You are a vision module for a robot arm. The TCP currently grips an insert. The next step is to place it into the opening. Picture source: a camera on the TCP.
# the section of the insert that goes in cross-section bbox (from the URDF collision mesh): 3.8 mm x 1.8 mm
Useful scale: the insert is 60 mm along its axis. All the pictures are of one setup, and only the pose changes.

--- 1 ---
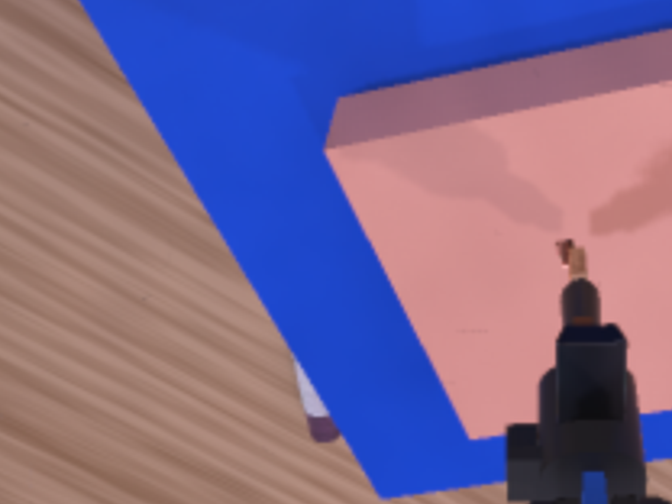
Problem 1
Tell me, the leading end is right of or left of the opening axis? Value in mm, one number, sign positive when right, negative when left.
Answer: 1.1
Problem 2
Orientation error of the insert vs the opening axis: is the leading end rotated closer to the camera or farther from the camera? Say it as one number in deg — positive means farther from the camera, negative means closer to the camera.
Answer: 5
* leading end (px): (577, 260)
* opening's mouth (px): (567, 253)
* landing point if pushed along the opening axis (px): (577, 230)

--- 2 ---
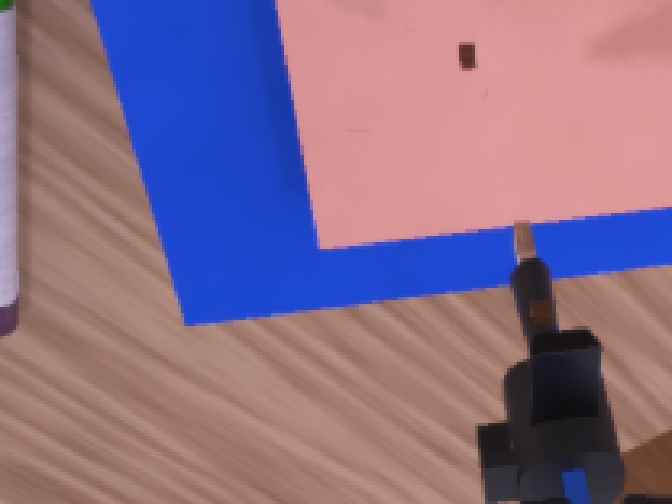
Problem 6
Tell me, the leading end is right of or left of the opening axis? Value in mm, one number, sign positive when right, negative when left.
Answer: 2.2
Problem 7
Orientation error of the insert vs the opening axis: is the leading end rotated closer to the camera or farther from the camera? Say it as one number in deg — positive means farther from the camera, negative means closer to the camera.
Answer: -1
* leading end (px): (521, 232)
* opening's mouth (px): (467, 57)
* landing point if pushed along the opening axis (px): (489, 76)

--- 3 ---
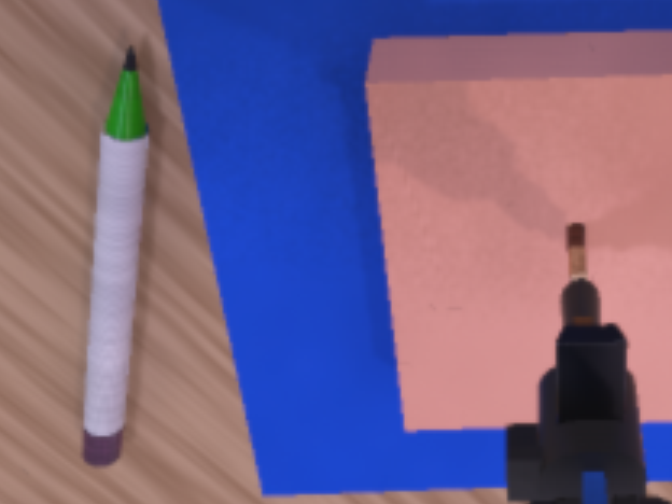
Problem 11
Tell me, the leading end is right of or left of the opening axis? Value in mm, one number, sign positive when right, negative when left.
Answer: 0.0
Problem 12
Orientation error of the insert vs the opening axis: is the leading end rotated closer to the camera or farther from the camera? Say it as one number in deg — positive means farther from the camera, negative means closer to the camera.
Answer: 0
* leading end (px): (577, 260)
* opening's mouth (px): (575, 238)
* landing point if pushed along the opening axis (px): (575, 238)

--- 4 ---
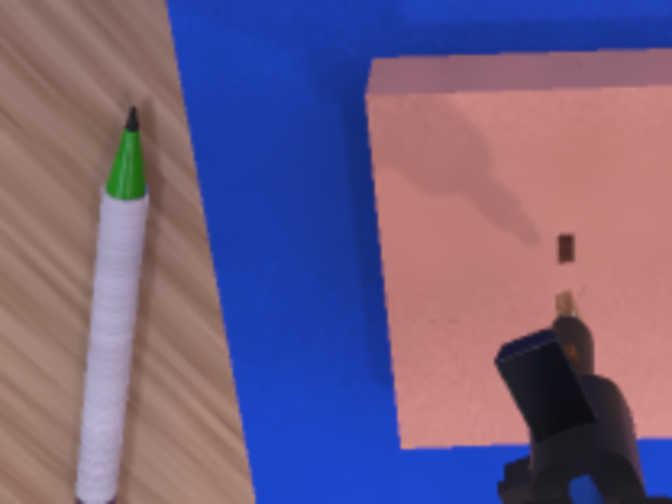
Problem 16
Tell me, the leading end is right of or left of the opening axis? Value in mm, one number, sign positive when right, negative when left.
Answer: -0.2
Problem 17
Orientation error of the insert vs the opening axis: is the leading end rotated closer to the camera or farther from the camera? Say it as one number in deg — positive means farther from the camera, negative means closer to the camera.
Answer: 5
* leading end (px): (568, 304)
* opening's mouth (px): (565, 249)
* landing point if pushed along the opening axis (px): (564, 259)

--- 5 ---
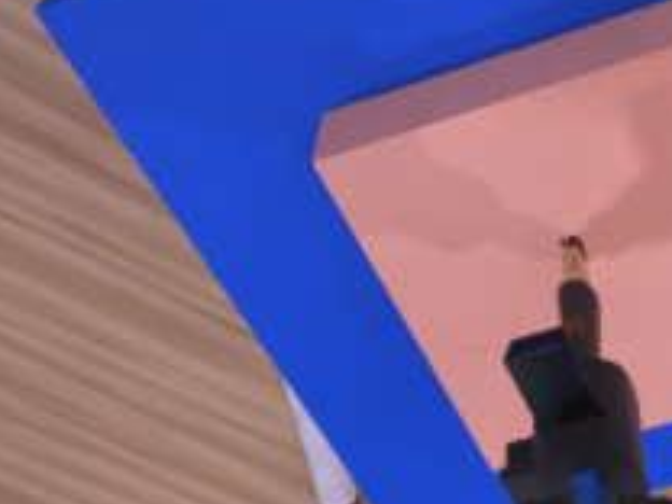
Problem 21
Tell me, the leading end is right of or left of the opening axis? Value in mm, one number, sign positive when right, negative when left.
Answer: 0.1
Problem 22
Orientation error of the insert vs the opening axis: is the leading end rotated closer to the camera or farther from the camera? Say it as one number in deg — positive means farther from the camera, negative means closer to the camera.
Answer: 0
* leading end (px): (575, 259)
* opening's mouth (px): (574, 251)
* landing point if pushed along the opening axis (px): (574, 250)

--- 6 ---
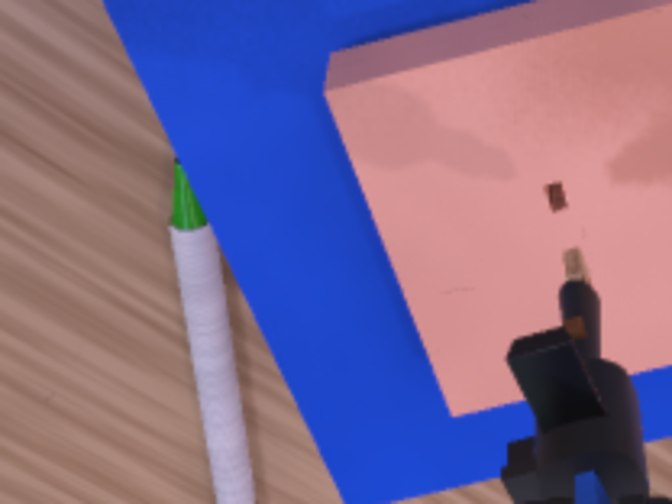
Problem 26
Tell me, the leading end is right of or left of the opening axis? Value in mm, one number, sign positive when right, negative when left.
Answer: 1.4
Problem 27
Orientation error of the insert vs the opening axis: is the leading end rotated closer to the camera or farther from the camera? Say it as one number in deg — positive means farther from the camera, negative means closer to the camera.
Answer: -3
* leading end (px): (576, 260)
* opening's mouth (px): (556, 197)
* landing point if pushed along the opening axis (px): (566, 193)

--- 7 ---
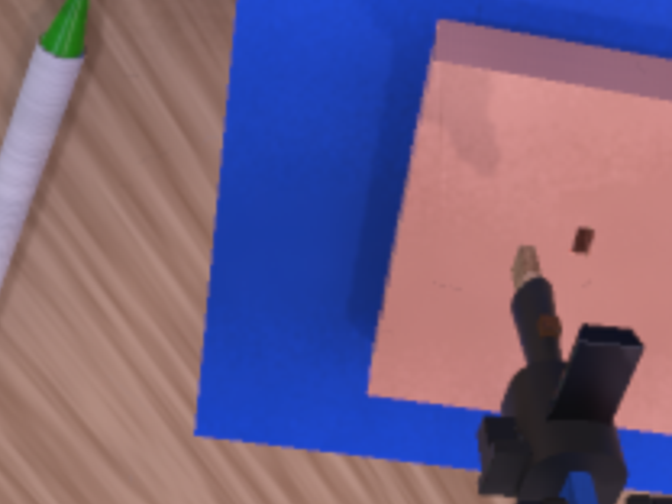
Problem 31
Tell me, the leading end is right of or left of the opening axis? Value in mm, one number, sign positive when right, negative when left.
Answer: -7.0
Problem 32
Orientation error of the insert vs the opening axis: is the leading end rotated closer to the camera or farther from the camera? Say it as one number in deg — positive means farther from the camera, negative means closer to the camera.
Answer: -2
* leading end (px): (522, 257)
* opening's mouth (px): (583, 241)
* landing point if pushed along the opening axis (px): (522, 201)

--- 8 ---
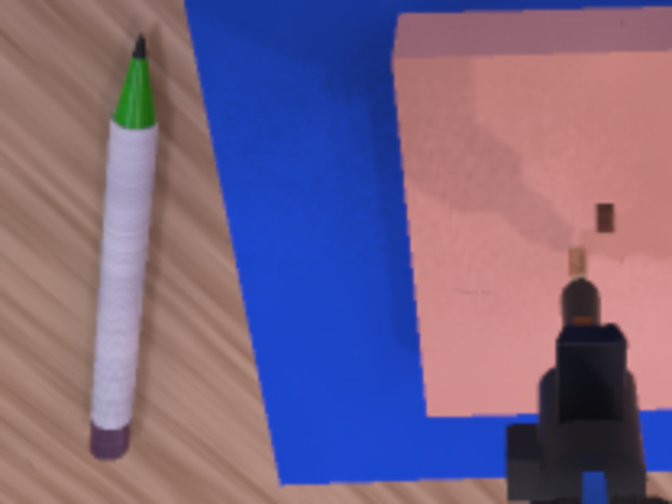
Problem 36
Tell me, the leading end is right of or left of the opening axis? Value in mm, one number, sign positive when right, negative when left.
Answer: -3.4
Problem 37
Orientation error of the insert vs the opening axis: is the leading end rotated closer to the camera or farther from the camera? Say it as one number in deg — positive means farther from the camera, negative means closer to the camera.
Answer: 0
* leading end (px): (577, 260)
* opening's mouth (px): (604, 219)
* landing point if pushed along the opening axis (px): (576, 246)
